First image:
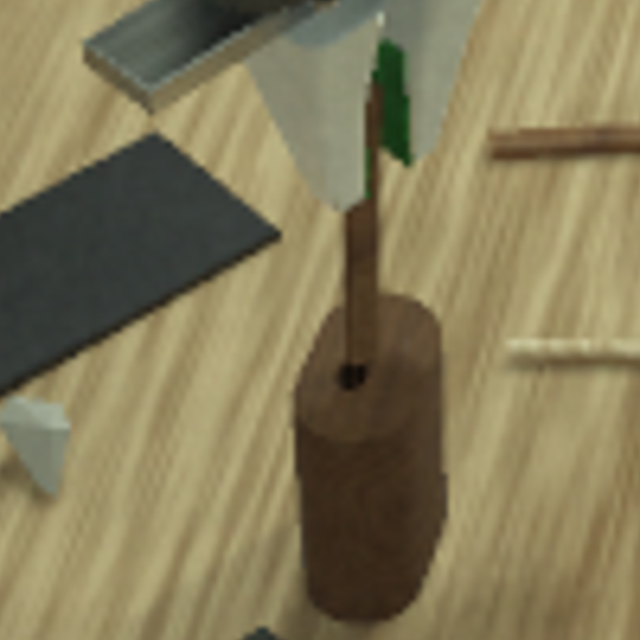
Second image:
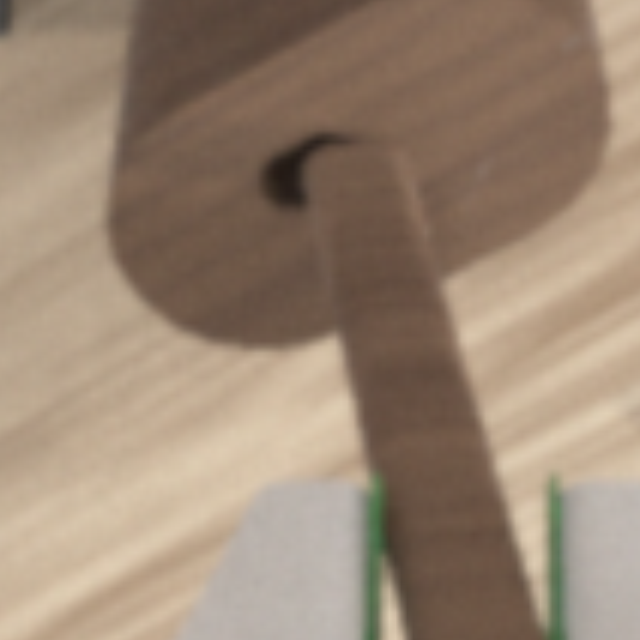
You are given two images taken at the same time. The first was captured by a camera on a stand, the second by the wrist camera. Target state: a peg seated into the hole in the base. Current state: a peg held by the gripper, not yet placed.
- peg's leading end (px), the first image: [361, 354]
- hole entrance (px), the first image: [352, 373]
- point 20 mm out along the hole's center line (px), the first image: [348, 294]
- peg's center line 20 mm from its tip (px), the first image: [362, 266]
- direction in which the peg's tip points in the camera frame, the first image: [-0.03, 0.85, 0.53]
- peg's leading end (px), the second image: [355, 171]
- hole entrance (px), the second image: [308, 174]
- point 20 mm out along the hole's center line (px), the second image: [307, 338]
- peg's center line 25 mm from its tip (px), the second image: [403, 361]
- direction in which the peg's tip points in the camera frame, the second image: [-0.16, -0.48, 0.86]
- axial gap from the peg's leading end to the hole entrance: 0.0017 m
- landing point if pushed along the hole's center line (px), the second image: [355, 158]
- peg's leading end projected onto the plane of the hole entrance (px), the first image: [362, 361]
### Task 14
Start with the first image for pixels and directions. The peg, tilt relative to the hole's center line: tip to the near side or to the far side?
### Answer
near side
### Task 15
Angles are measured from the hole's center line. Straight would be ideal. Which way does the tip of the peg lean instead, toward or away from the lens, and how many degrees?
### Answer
Toward the lens, 7°
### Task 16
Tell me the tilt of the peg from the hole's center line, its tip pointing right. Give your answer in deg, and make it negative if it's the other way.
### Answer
-2
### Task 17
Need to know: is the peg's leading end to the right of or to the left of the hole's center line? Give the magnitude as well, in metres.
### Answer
0.0019 m right
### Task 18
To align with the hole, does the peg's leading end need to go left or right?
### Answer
left
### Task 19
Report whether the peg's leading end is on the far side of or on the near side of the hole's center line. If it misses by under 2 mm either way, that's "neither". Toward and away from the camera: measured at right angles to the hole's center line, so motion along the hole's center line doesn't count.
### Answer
far side
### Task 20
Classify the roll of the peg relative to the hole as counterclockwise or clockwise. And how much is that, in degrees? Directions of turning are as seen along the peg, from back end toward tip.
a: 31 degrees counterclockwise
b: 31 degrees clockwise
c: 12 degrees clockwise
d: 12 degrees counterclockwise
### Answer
b
